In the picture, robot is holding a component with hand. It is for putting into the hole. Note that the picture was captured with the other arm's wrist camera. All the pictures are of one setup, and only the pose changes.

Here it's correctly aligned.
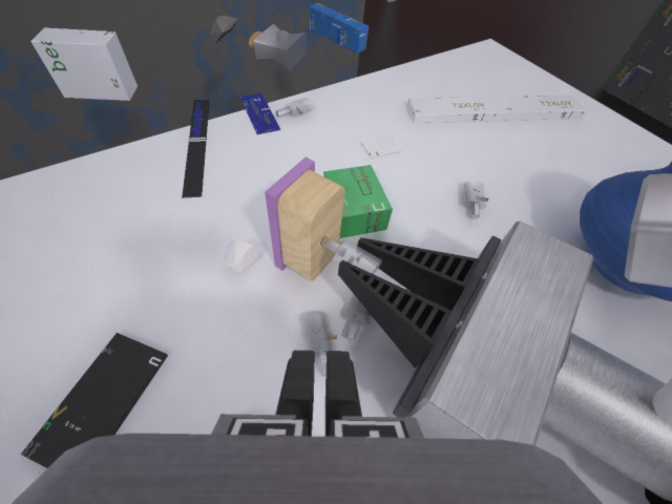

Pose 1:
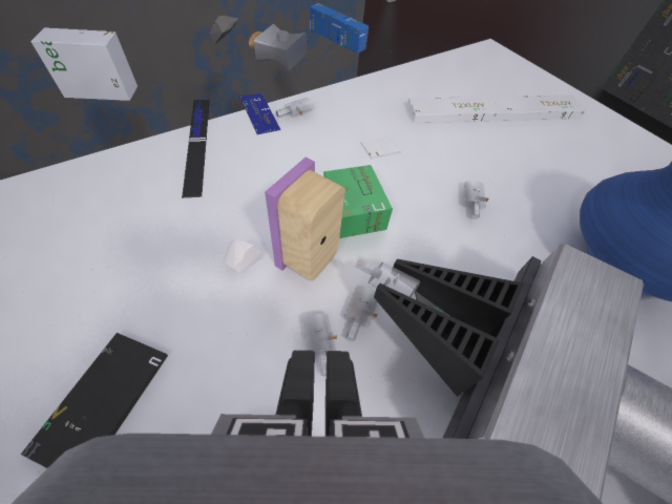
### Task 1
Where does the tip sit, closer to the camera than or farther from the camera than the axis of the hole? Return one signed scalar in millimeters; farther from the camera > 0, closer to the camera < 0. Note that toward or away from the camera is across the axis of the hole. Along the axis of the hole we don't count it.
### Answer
2.3
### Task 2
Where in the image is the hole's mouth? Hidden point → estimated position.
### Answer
[323, 240]

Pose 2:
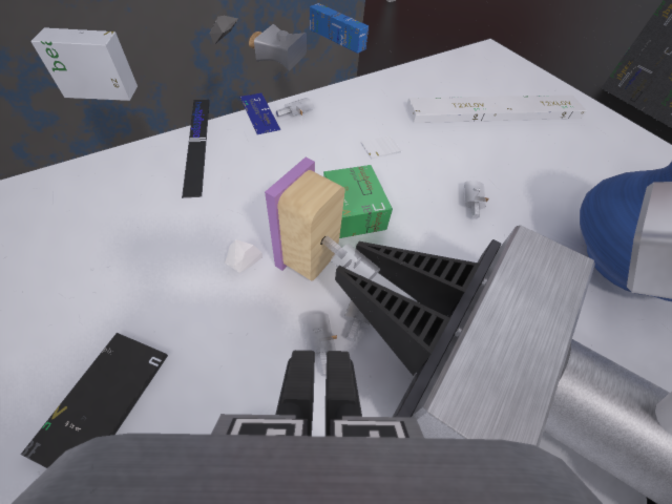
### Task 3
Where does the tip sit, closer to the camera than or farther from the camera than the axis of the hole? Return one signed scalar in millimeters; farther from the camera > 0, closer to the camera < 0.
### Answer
-1.6
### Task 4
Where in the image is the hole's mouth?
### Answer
[323, 240]

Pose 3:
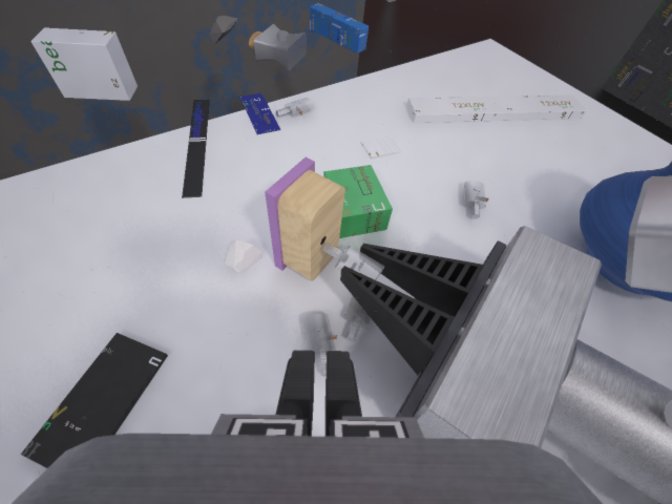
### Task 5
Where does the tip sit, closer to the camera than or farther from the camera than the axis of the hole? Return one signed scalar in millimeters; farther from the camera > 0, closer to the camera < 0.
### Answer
-0.8
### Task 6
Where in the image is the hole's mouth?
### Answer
[323, 240]

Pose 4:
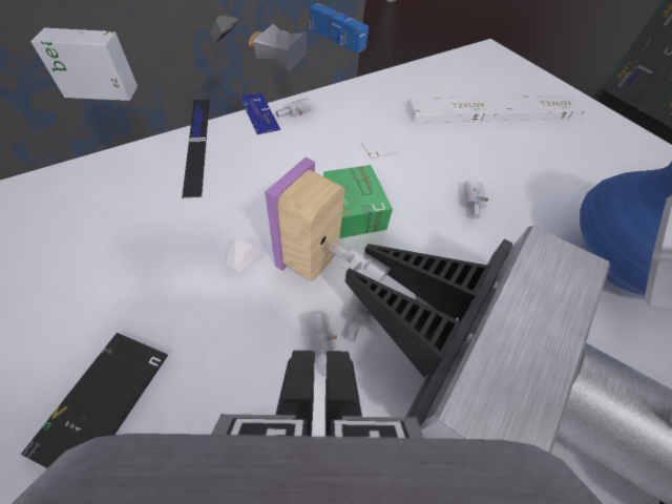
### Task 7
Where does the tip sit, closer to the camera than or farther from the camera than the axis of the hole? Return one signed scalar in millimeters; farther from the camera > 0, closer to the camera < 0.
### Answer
-1.4
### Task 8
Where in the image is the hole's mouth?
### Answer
[323, 240]

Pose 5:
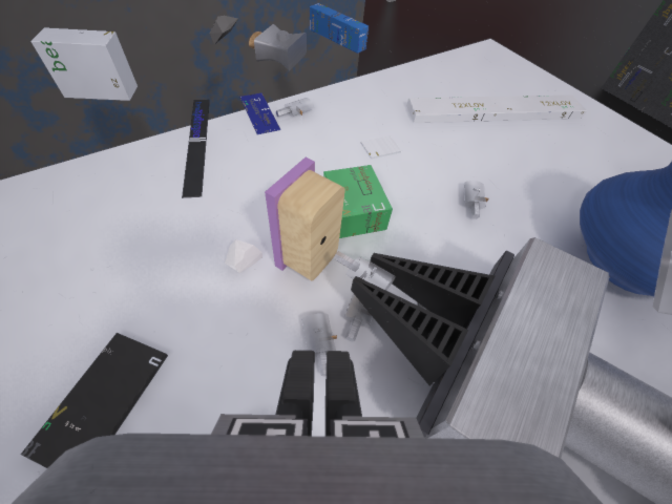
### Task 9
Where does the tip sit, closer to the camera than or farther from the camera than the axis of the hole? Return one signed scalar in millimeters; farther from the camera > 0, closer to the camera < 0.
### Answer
3.0
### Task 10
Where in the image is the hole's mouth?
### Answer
[323, 240]

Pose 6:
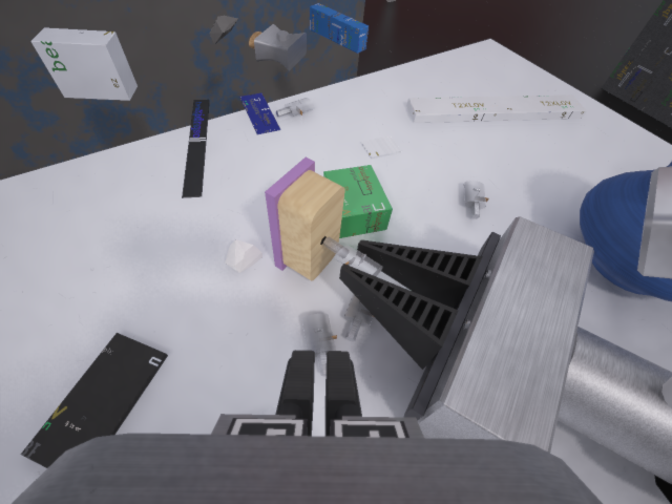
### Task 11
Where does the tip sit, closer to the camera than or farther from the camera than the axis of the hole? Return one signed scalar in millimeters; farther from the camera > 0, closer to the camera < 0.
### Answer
-1.2
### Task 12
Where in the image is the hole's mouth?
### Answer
[323, 240]

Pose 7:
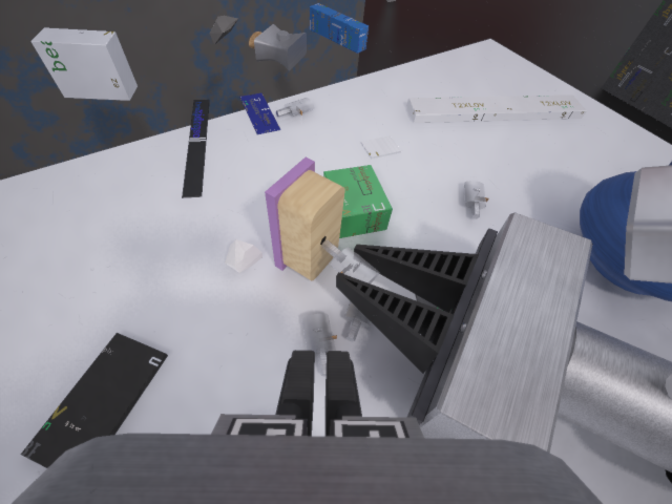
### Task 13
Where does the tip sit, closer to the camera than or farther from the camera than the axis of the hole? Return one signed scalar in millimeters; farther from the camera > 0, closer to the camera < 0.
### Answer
-0.7
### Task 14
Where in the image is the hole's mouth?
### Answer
[323, 240]
